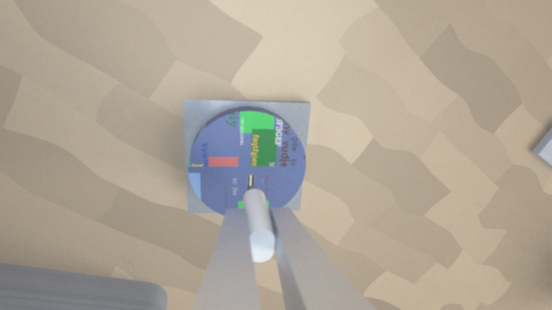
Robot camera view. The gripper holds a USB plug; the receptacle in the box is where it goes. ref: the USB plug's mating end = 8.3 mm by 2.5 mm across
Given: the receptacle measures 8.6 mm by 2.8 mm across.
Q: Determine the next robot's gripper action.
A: It's lined up and straight, so slide it straight in.
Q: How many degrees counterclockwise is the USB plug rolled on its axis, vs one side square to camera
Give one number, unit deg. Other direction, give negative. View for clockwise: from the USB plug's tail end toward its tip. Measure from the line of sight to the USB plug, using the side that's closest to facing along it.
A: -10.6
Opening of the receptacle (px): (250, 183)
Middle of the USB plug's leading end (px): (252, 193)
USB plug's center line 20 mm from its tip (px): (257, 222)
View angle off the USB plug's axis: 28.8 degrees
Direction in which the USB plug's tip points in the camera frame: [-0.15, -0.36, 0.92]
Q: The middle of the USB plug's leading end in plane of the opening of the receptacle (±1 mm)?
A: No
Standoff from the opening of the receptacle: 0.9 cm
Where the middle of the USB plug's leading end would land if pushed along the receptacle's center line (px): (250, 183)
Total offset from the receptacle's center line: 0.0 cm
